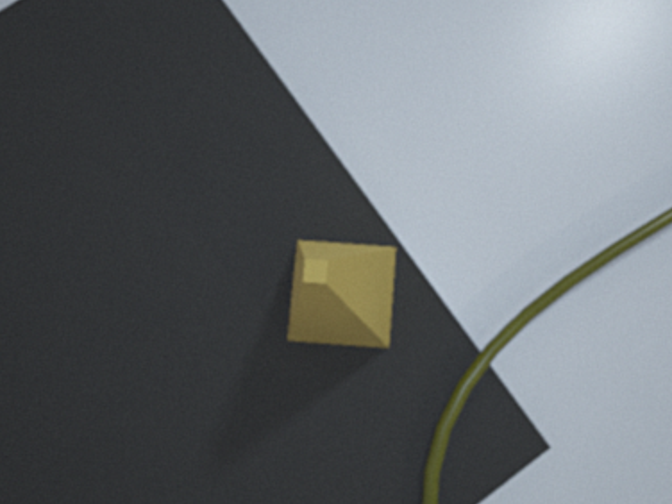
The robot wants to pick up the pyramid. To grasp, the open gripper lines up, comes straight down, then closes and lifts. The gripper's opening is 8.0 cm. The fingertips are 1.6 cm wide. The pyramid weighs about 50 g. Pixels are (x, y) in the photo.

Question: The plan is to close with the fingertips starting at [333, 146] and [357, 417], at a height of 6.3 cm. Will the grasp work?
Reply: Yes
